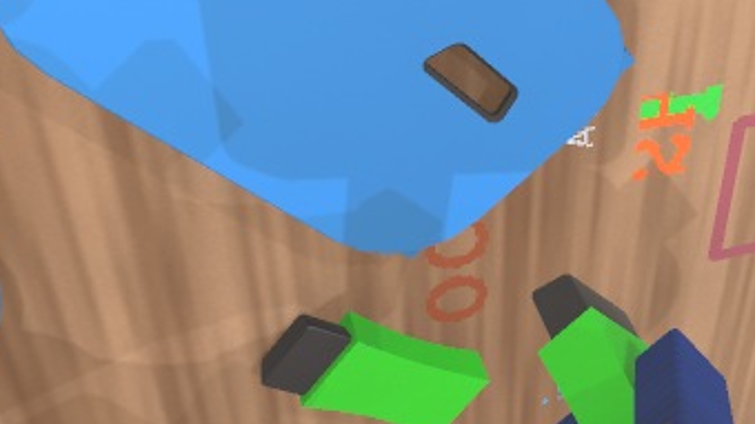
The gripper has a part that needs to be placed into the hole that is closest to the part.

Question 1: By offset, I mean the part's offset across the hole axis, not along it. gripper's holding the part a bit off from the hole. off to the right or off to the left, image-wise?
to the left

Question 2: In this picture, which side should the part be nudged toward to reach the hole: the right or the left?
It should be nudged toward the right.

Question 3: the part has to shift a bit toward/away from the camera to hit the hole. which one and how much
away, 1.2 mm

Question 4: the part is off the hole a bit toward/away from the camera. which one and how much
toward, 1.2 mm

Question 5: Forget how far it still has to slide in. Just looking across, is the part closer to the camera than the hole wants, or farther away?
closer
